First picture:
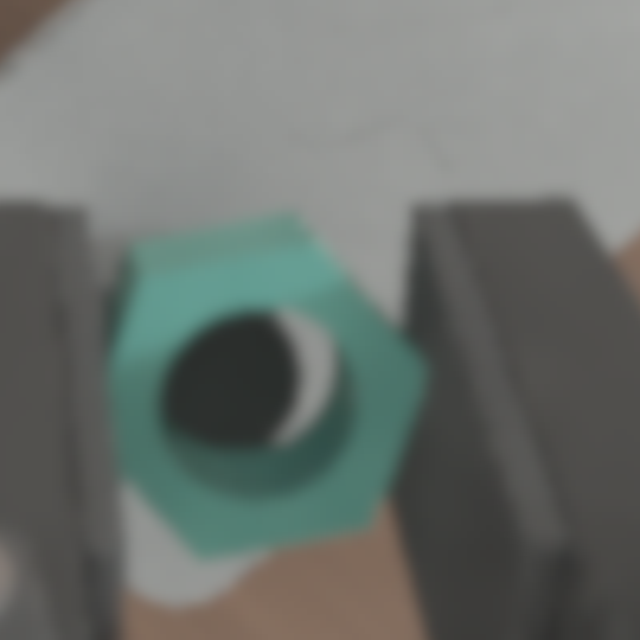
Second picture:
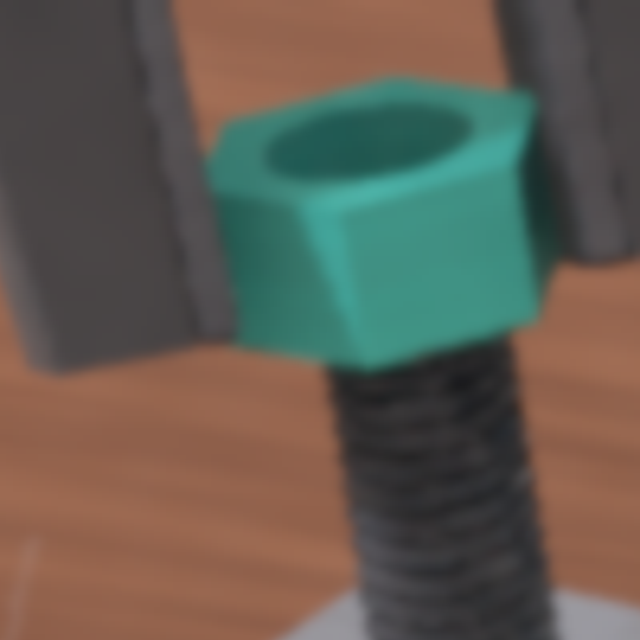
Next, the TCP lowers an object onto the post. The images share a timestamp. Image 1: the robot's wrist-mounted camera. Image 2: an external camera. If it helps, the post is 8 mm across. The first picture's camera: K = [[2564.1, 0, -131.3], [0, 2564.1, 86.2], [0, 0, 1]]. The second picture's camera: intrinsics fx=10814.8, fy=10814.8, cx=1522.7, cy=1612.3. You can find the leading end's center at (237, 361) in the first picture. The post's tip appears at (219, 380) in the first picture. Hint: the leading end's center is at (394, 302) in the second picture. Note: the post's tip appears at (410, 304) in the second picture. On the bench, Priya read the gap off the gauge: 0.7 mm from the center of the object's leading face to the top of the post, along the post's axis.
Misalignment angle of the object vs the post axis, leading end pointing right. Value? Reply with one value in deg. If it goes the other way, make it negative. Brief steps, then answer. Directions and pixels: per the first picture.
Leading end at (237, 361)
10 mm back along its center line: (267, 427)
If it were straight, that would be at (268, 408)
The difference has a component of 0.9 px left
At about 24.39 px/mm, that's 0.9 / 24.39 = 0.0 mm
Its back end leans asin(0.0 / 10) = 0° that way
=> 0
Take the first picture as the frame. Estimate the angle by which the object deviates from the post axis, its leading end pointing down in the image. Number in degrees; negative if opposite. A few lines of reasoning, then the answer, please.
Leading end at (237, 361)
10 mm back along its center line: (267, 427)
If it were straight, that would be at (268, 408)
The difference has a component of 19.5 px down in the image
At about 23.97 px/mm, that's 19.5 / 23.97 = 0.8 mm
Its back end leans asin(0.8 / 10) = 5° that way, so its leading end points up in the image
=> -5
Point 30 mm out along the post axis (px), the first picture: (324, 558)
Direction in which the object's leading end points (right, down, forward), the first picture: [0.02, -0.17, 0.99]
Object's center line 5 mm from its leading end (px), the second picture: (375, 185)
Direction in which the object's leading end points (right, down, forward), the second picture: [0.11, 0.87, 0.48]
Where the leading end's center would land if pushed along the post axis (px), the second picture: (397, 318)
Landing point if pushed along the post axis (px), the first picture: (235, 358)
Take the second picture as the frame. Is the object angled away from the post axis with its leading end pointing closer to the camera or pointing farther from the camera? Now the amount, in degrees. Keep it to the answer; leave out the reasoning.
Closer, 5°
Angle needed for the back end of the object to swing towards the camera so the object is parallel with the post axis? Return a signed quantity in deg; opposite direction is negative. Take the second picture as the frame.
5
